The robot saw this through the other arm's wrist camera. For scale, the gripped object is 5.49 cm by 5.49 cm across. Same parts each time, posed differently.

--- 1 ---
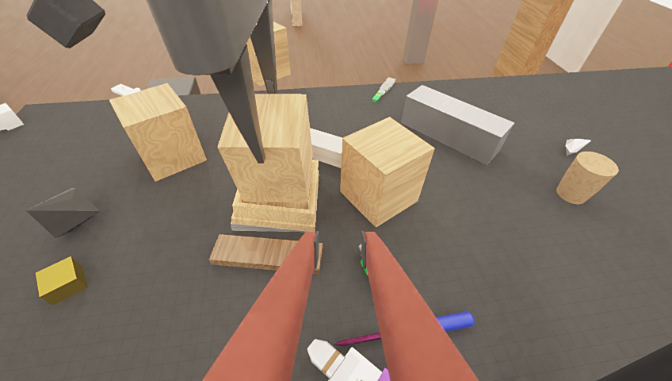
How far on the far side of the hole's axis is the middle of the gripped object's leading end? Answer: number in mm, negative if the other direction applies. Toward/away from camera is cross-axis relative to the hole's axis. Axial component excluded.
-3
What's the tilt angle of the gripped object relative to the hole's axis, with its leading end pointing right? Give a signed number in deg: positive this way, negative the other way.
10
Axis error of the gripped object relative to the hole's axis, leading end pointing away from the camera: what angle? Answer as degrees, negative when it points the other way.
7
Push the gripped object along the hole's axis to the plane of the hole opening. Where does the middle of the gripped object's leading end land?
(279, 182)
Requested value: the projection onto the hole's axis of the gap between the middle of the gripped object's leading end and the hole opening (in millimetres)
8 mm

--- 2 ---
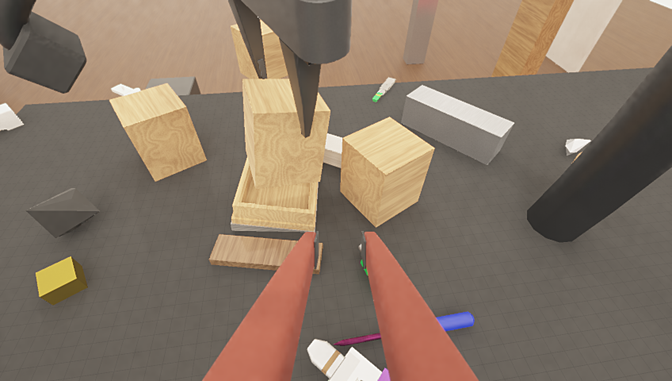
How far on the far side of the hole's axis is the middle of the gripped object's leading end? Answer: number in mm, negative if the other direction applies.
5
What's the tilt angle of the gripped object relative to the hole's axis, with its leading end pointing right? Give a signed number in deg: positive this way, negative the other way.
0
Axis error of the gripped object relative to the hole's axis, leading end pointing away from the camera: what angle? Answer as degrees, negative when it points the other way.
-6
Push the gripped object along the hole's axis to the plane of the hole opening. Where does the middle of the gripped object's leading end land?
(281, 176)
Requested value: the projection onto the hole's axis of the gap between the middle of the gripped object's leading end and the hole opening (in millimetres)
14 mm

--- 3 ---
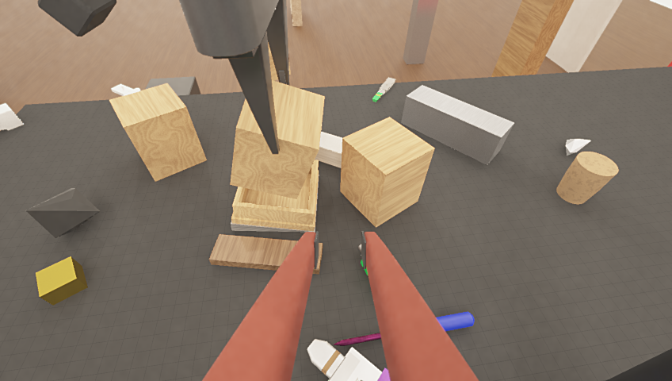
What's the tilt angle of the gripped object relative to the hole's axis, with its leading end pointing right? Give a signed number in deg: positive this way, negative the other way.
-9
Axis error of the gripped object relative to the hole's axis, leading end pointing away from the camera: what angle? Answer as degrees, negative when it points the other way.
10
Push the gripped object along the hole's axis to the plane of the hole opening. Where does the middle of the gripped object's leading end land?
(269, 179)
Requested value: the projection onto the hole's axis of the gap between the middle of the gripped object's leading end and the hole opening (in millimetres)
17 mm

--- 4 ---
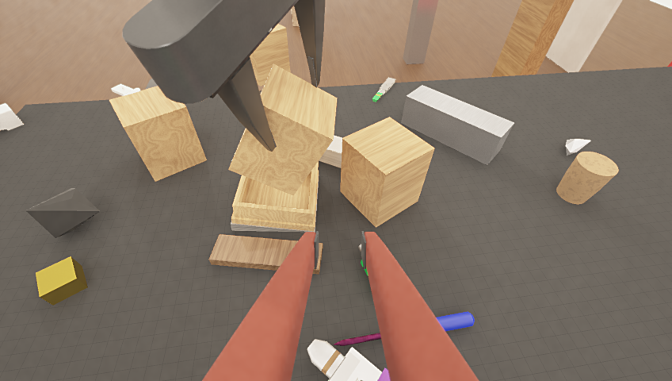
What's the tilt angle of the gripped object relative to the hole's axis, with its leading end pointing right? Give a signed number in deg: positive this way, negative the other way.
-21
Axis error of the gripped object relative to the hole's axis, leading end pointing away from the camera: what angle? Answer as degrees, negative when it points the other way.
3
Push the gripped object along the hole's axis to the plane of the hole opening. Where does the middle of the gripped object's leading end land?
(268, 179)
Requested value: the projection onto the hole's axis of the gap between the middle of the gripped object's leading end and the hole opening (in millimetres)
24 mm

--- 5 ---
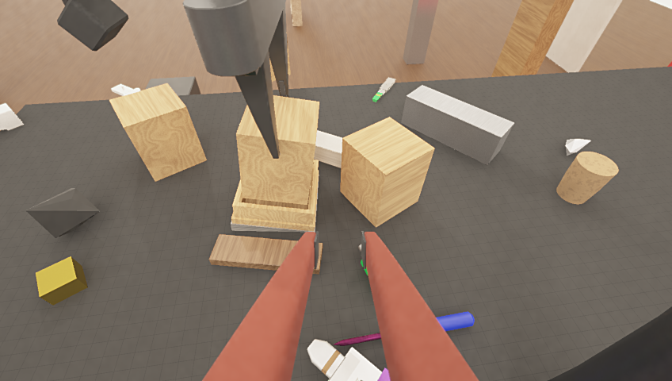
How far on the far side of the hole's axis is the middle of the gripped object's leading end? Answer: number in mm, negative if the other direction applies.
0
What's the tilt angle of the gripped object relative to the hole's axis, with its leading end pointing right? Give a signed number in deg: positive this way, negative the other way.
0
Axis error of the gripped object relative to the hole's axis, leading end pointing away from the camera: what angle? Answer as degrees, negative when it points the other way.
0
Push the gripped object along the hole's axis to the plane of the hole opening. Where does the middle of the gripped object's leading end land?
(279, 180)
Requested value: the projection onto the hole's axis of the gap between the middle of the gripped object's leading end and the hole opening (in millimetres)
3 mm

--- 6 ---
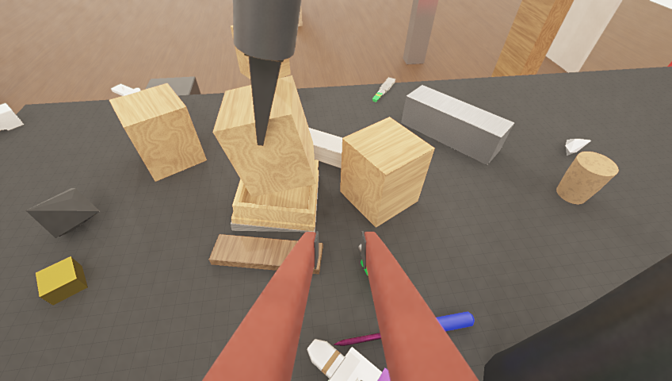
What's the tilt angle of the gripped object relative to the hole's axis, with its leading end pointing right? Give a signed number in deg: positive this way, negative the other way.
20
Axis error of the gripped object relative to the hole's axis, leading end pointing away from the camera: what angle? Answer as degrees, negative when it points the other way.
-2
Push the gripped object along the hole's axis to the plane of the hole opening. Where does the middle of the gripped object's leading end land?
(283, 180)
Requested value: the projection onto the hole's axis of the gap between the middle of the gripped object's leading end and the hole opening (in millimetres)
16 mm

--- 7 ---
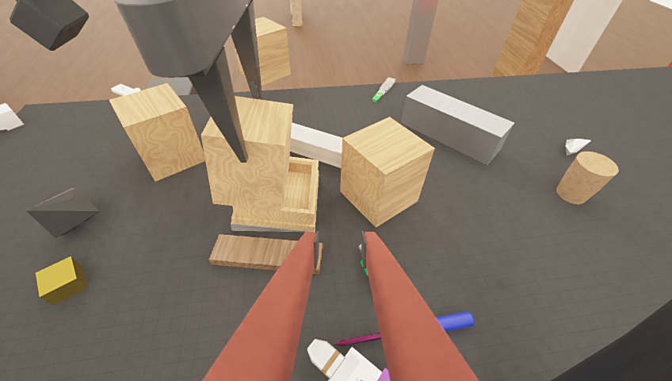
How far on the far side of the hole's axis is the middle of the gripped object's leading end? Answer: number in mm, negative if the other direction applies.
-7
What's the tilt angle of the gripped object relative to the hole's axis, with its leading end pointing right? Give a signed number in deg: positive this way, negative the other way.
-1
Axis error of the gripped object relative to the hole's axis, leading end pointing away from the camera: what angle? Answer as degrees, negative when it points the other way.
-2
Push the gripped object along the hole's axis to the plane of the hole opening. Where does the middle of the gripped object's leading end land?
(254, 186)
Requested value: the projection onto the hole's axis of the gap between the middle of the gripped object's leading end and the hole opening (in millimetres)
3 mm
